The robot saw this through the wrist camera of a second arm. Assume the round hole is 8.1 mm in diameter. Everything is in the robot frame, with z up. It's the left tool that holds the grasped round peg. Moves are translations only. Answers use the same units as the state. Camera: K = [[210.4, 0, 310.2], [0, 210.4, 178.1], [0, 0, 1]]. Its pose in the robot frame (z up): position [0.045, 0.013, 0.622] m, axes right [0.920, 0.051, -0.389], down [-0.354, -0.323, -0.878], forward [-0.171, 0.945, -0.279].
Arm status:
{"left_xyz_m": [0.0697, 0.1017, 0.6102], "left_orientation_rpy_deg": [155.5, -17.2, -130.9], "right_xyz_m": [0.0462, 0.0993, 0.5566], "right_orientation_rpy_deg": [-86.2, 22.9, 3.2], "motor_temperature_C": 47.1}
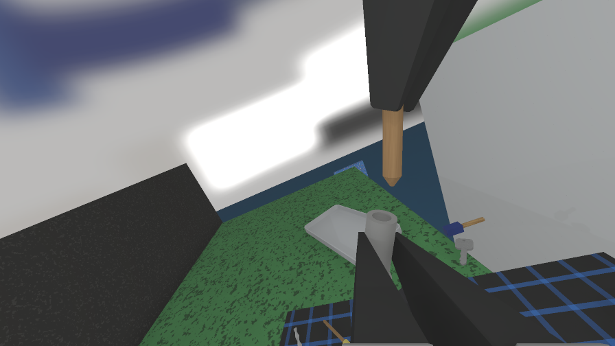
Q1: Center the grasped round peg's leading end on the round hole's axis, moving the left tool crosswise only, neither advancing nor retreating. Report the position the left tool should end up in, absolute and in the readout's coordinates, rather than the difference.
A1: [0.0659, 0.0975, 0.6118]
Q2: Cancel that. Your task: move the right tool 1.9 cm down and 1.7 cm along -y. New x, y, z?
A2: [0.0462, 0.0823, 0.5376]
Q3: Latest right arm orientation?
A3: [-86.2, 22.9, 3.2]
